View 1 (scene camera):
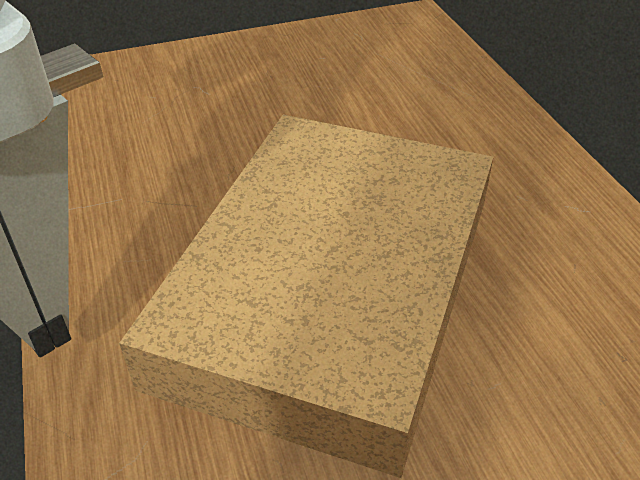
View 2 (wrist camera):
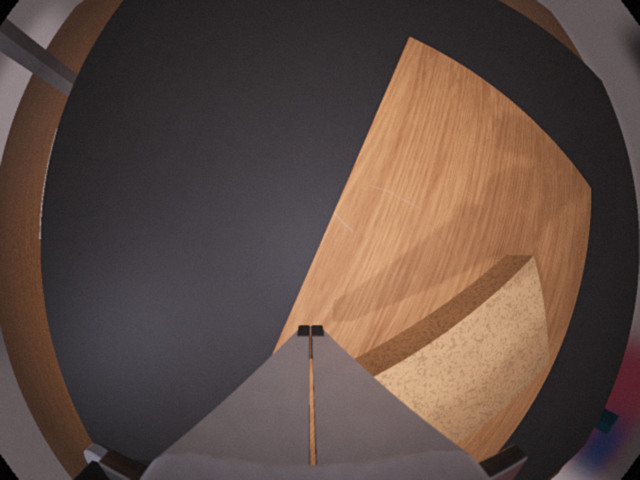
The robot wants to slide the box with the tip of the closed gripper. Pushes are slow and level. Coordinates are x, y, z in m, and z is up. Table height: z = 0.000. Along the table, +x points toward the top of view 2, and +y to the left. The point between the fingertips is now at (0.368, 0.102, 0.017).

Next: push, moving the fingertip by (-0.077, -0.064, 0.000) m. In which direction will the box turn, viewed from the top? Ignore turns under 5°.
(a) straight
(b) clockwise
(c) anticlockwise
c

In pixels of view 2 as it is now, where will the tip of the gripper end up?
(404, 425)

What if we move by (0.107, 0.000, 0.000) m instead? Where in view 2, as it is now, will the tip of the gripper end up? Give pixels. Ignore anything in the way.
(310, 143)

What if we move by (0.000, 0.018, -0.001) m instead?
(277, 335)

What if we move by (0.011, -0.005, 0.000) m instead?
(319, 317)

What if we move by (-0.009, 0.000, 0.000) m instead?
(310, 351)

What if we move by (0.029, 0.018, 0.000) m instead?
(276, 284)
